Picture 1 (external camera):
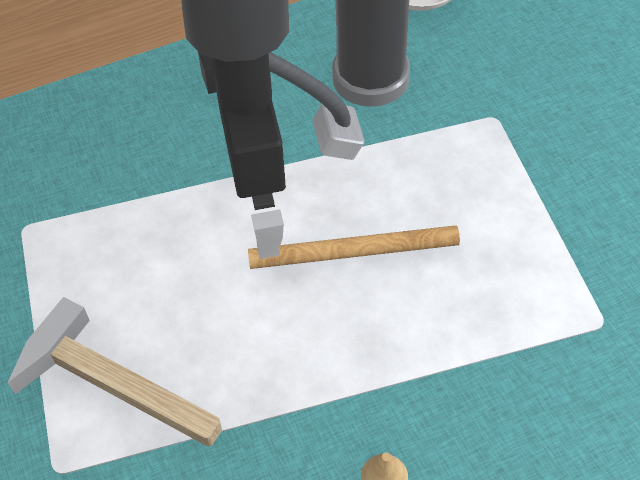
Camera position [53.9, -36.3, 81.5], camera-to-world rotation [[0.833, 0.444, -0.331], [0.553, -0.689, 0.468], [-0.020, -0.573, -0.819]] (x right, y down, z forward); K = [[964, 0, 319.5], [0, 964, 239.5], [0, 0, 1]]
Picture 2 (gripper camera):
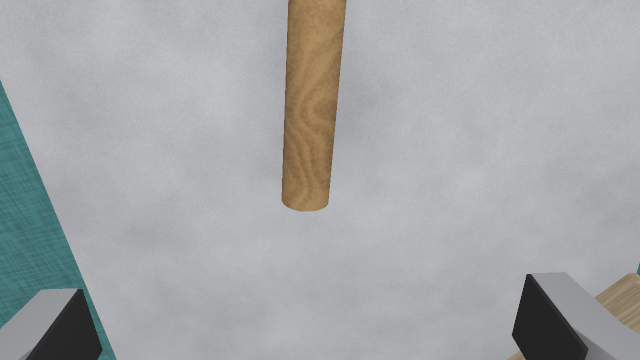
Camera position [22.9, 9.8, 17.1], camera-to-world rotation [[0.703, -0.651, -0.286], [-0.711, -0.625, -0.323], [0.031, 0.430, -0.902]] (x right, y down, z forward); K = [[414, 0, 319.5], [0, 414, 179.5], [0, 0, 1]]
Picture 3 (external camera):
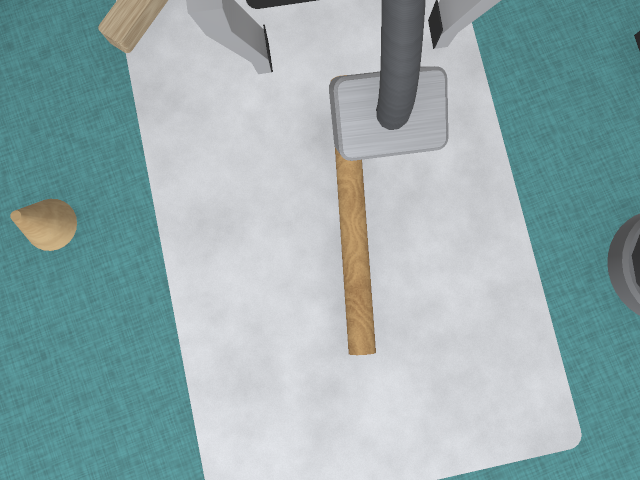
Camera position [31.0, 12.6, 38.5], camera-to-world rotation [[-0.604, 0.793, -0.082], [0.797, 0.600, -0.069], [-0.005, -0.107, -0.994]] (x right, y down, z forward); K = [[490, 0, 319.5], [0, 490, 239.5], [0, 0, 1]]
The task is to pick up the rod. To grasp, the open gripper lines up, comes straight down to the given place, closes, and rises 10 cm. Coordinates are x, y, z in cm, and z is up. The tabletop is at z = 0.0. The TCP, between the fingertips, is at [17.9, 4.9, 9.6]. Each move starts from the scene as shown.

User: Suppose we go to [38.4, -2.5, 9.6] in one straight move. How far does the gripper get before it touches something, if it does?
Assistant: All the way

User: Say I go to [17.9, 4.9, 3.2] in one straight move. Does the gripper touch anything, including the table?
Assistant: No

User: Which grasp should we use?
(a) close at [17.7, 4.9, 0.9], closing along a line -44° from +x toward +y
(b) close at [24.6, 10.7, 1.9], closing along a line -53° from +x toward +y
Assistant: (a)

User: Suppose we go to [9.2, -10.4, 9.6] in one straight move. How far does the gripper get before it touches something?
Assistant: All the way

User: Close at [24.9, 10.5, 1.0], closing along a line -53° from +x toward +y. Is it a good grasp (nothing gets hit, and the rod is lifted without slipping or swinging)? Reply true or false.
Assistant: true

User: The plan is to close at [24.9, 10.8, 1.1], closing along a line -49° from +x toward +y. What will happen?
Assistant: It's held firmly, and lifts cleanly.

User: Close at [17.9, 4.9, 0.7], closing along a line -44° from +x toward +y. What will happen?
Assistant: It's held firmly, and lifts cleanly.

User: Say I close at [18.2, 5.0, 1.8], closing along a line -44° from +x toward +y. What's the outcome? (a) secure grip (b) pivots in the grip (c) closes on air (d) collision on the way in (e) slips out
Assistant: e

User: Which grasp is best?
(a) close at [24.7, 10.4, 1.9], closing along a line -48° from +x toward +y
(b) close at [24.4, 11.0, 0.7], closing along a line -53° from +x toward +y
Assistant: (b)

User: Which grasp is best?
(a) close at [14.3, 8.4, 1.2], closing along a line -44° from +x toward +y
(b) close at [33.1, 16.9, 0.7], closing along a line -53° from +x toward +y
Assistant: (b)
